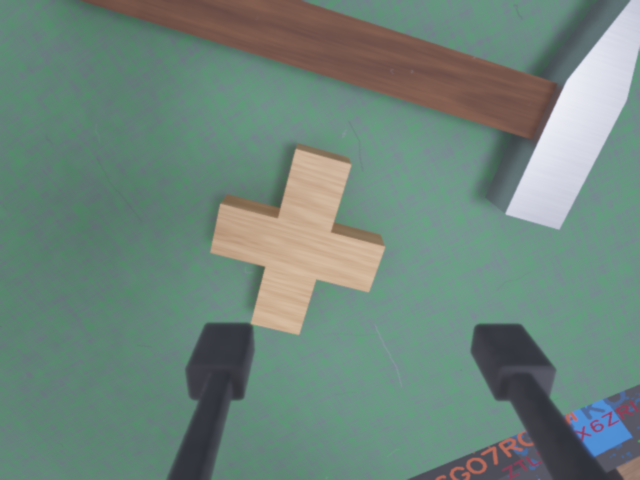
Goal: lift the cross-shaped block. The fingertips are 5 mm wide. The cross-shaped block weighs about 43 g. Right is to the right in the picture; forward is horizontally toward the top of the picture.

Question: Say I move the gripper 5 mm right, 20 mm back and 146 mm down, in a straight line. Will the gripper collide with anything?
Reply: Yes.
